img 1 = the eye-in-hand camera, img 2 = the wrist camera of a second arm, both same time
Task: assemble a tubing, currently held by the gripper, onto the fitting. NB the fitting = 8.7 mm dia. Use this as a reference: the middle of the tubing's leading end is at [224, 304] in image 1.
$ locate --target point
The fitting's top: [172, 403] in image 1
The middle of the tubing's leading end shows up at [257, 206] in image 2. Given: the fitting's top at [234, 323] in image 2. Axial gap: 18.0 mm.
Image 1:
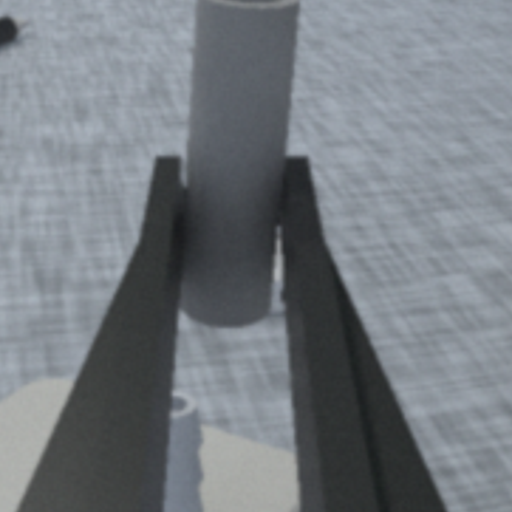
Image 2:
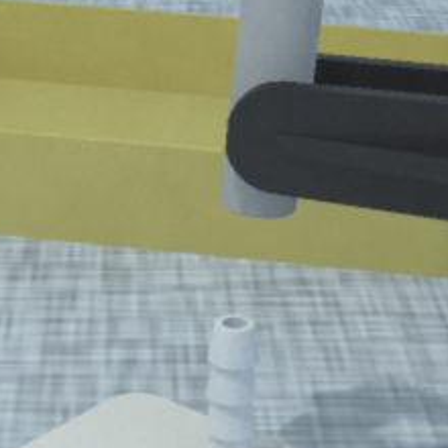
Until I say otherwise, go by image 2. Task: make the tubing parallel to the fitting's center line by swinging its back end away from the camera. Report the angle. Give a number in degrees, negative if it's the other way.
-3.2
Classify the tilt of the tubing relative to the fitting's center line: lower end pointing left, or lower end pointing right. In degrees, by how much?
3.9 degrees left
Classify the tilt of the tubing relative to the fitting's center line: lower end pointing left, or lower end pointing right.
Left
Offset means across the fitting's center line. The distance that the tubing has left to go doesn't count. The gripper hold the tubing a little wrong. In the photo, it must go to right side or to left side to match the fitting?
Left side
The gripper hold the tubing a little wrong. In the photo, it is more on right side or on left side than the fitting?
Right side
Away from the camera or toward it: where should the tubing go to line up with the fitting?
Toward it
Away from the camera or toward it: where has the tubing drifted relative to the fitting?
Away from it
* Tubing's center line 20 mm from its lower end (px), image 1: [234, 173]
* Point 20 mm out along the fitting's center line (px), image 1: [170, 283]
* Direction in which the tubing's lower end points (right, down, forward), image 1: [-0.07, 0.96, 0.26]
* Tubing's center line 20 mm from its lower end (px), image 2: [272, 83]
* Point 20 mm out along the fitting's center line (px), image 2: [239, 209]
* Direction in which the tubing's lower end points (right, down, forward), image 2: [-0.11, 0.85, 0.51]
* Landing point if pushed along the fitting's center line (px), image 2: [252, 305]
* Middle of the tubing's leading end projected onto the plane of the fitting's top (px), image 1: [223, 412]
